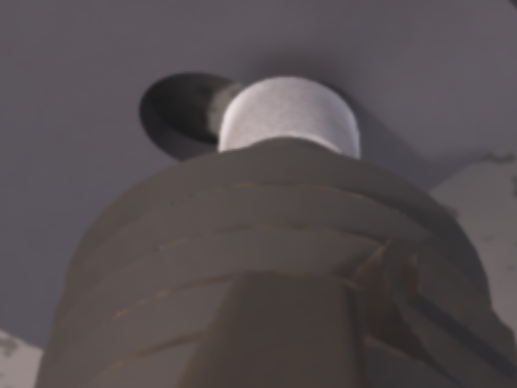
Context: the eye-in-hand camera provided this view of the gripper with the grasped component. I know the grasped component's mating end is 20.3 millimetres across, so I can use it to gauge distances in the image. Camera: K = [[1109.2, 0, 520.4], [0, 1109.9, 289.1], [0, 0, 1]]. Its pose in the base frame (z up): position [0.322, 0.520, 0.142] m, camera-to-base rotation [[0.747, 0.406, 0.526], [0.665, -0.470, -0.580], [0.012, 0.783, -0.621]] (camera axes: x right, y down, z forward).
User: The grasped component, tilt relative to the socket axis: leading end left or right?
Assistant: Left
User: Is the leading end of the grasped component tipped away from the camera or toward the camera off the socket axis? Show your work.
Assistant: If it were straight, the grasped component would be seen about 45° from end-on
It's seen about 29° from end-on
Its rear end leans 45 - 29 = 16° toward the camera, so its leading end points away from the camera
Answer: Away
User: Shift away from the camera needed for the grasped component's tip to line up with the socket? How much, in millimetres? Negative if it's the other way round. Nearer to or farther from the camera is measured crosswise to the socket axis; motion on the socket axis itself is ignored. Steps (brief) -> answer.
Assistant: Leading end at [291, 135], socket at [207, 123]
Gap along the axis ≈ 5.0 mm
Pushed straight in, it lands at [294, 112]
Its miss has a component of 30.4 px toward the camera
Scale that way ≈ 4.65 px/mm
Offset = 30.4 / 4.65 = 6.5 mm
Answer: 6.5
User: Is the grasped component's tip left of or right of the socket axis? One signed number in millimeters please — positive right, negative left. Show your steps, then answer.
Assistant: Leading end at [291, 135], socket at [207, 123]
Gap along the axis ≈ 5.0 mm
Pushed straight in, it lands at [294, 112]
Its miss has a component of 83.2 px right
Scale that way ≈ 6.69 px/mm
Offset = 83.2 / 6.69 = 12.4 mm
Answer: 12.4
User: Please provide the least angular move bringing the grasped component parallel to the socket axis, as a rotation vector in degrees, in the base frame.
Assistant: [16, 3, 0]
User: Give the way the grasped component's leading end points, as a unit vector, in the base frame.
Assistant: [0.06, -0.27, -0.96]
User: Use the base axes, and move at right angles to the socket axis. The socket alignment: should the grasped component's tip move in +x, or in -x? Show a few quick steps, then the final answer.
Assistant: Move right ≈ -12.4 mm, along [0.92, 0.39, 0.00]
Move away from the camera ≈ 6.5 mm, along [0.39, -0.92, 0.00]
x: -12.4 × 0.92 + 6.5 × 0.39 = -8.9 mm
Answer: -x
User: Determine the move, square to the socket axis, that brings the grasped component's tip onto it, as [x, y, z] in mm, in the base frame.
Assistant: [-8.9, -10.9, 0.0]
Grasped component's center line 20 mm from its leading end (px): [288, 207]
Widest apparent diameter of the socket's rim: 139 px
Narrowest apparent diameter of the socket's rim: 94 px
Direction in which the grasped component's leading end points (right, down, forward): [-0.15, -0.60, 0.78]
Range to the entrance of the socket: 18.1 cm
